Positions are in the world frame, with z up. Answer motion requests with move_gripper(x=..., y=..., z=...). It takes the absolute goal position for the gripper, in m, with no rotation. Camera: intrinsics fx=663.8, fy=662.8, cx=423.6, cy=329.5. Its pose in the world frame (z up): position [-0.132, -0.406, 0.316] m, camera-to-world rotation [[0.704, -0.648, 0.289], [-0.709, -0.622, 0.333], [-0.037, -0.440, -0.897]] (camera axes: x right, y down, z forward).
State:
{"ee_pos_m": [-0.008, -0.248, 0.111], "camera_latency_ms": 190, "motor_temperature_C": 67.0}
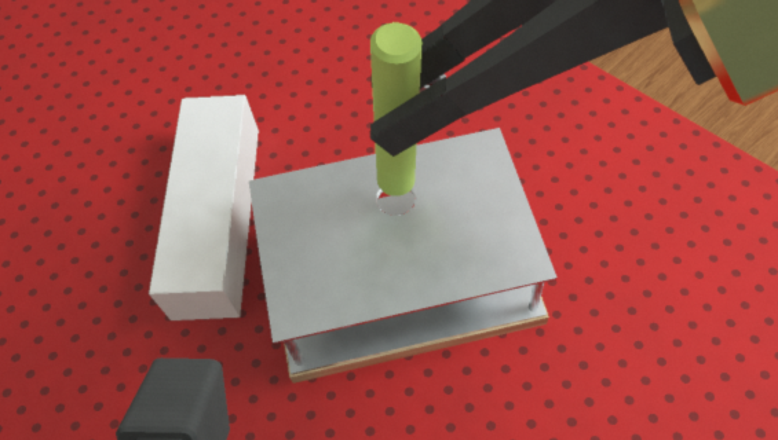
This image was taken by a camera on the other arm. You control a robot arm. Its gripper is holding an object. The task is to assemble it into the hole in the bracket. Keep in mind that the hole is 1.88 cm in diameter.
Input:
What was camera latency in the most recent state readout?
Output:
190 ms
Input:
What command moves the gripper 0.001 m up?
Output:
move_gripper(x=-0.008, y=-0.248, z=0.112)
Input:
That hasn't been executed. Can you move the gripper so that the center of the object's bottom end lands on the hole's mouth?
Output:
move_gripper(x=-0.009, y=-0.248, z=0.098)
